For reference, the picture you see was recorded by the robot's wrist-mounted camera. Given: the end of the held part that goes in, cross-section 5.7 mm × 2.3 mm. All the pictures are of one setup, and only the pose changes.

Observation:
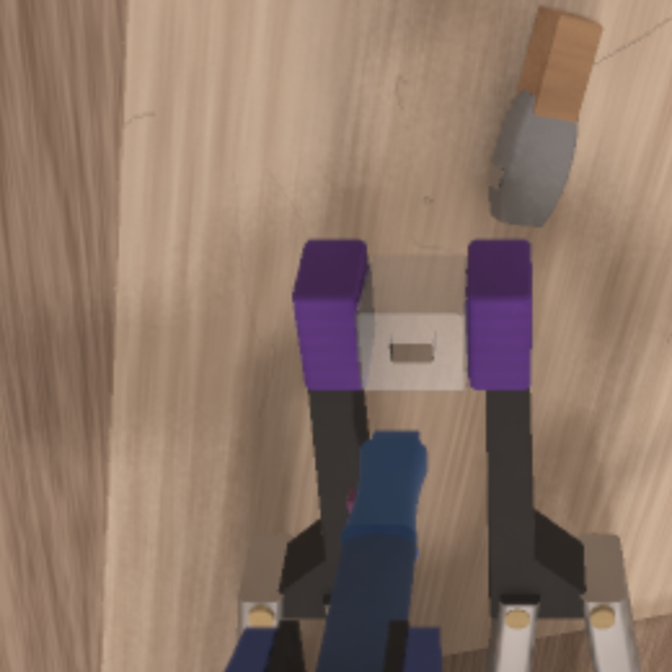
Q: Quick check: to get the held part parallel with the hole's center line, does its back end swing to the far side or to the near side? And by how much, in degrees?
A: 0.0 deg

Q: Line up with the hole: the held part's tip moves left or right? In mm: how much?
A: 0.0 mm

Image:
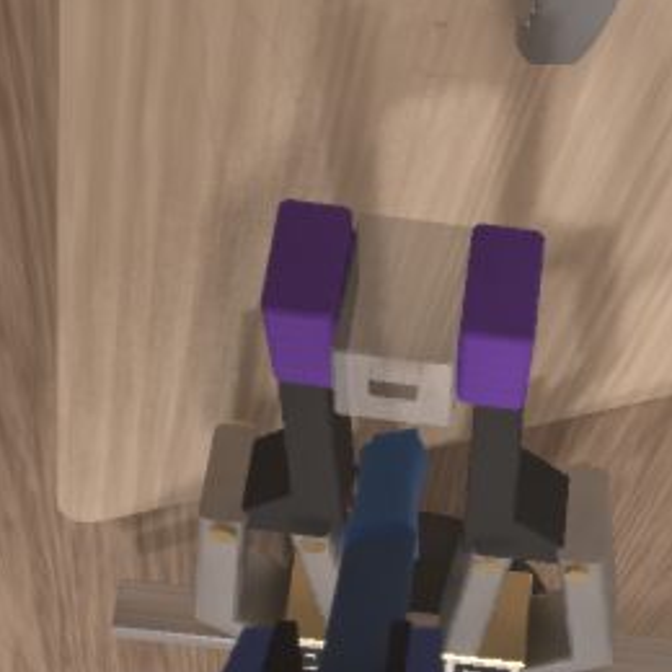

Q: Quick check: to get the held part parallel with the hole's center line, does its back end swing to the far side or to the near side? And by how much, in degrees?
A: 23.2 deg to the far side

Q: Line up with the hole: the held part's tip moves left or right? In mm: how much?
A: 1.5 mm left

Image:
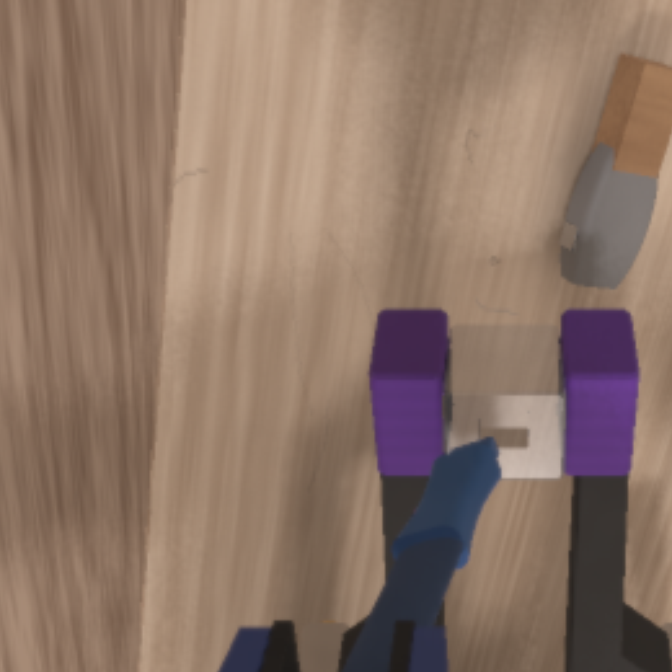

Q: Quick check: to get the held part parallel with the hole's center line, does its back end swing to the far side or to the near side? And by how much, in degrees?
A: 1.0 deg to the near side

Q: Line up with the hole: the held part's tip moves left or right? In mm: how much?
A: 3.4 mm right

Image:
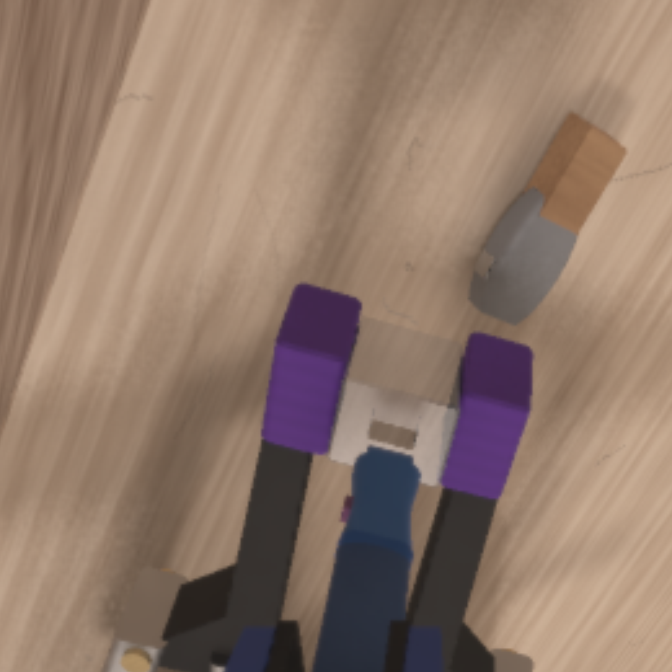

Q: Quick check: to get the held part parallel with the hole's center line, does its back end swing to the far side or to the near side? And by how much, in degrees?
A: 0.0 deg

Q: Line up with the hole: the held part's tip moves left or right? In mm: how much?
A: 0.0 mm

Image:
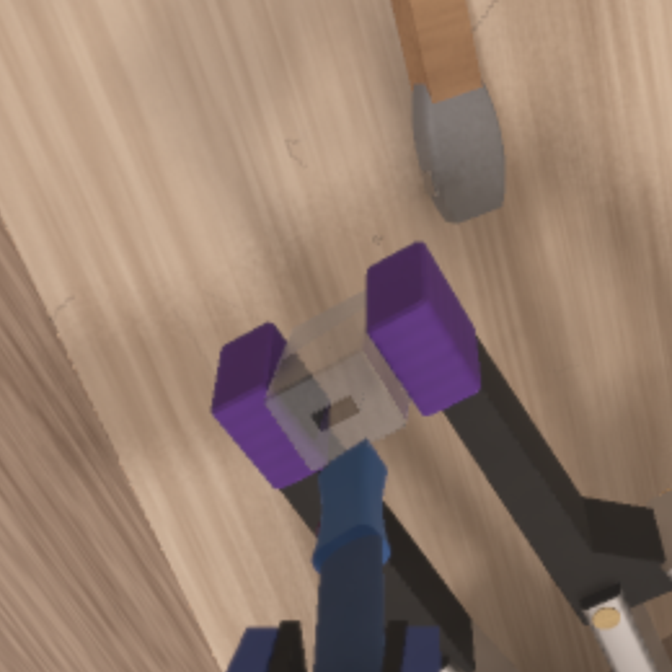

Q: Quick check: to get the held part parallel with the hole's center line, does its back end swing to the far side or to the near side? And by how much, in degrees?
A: 4.0 deg to the far side

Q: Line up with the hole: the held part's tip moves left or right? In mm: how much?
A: 3.4 mm left

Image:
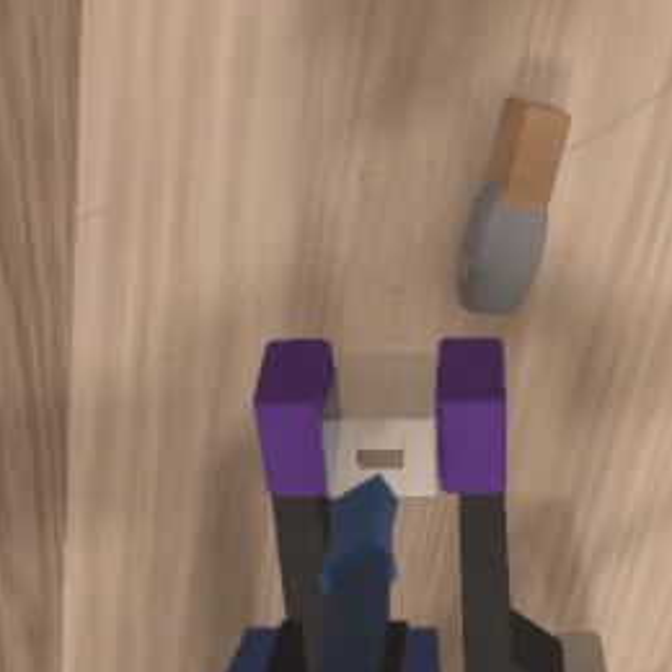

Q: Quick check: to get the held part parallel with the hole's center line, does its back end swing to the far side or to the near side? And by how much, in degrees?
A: 5.1 deg to the far side

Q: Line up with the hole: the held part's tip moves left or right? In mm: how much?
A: 1.2 mm right

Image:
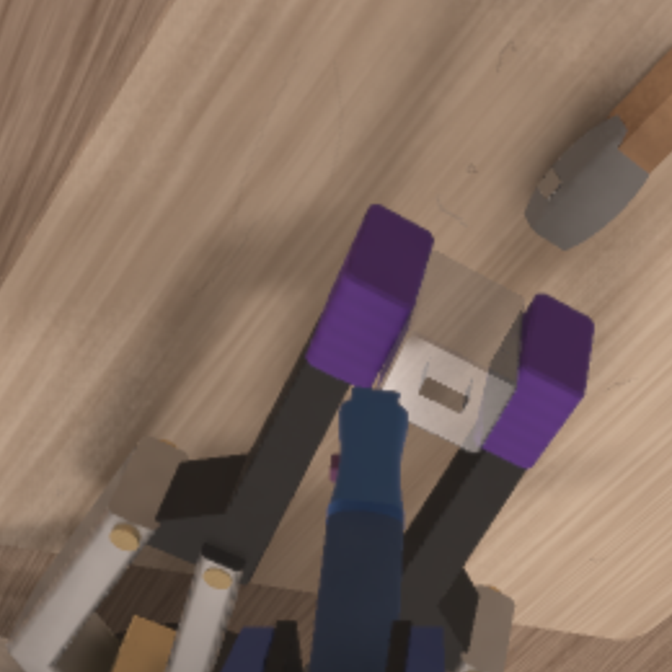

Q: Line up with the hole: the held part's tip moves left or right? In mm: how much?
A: 8.0 mm right

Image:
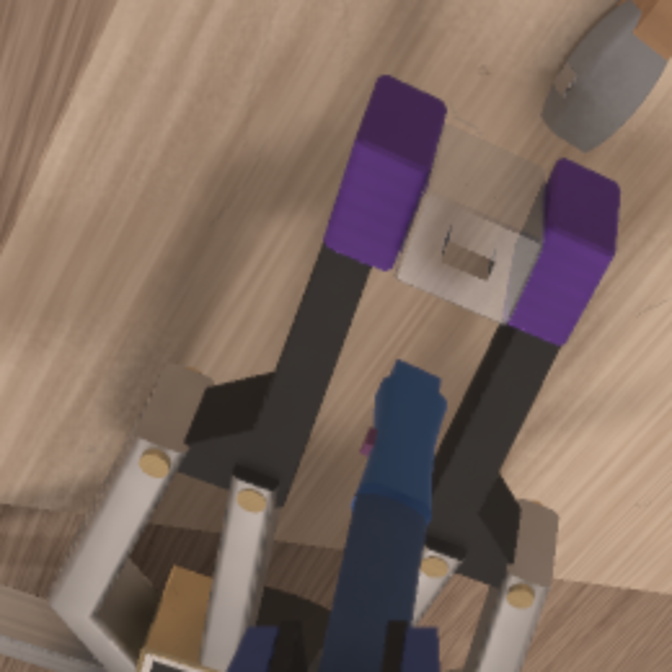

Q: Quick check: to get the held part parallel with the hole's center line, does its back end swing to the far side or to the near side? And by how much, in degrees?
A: 4.4 deg to the near side

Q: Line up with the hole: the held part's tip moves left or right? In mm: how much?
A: 3.7 mm right
